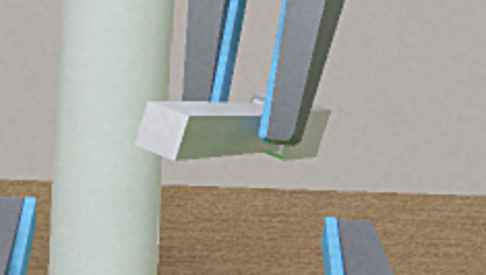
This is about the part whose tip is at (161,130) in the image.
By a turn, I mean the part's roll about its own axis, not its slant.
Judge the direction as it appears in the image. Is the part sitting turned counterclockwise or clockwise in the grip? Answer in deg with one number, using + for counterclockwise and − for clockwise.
-13.2
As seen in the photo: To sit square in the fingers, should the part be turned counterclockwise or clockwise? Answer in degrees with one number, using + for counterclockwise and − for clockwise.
13.2
